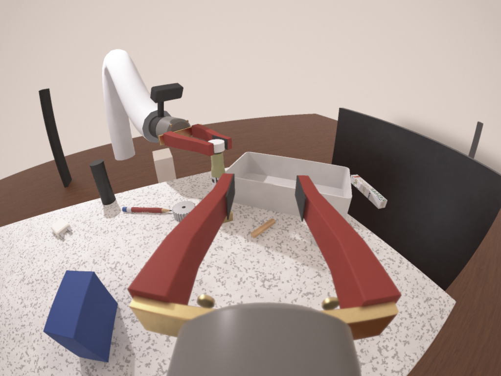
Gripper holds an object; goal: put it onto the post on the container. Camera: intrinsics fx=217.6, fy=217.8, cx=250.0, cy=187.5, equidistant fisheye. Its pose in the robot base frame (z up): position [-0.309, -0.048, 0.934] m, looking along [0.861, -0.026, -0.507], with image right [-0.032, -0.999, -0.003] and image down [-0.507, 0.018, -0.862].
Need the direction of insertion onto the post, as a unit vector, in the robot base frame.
[0.00, 0.00, -1.00]
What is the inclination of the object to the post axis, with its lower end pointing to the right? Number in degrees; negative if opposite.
0.0
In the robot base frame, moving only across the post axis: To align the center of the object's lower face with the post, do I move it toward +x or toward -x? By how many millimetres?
Hard to tell from this view: probably between 3.0 mm -x and 15.0 mm +x. A closer look or another angle would help.
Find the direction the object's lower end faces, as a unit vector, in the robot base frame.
[0.00, 0.00, -1.00]
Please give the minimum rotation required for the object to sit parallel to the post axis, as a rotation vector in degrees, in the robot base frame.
[0, 0, 0]
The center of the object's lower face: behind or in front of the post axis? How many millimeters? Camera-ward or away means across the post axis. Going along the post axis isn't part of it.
Unclear from this view: probably between 8.0 mm in front and 11.0 mm behind. A closer look or another angle would help.
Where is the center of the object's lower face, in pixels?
[216, 149]
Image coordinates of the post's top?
[216, 152]
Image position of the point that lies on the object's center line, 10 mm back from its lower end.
[215, 143]
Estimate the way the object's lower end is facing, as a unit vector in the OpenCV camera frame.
[0.00, 0.86, 0.51]
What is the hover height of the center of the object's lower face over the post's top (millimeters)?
5.4 mm
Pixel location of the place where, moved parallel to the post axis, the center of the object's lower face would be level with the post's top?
[216, 153]
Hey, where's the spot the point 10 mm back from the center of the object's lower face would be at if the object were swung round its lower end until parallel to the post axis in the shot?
[215, 143]
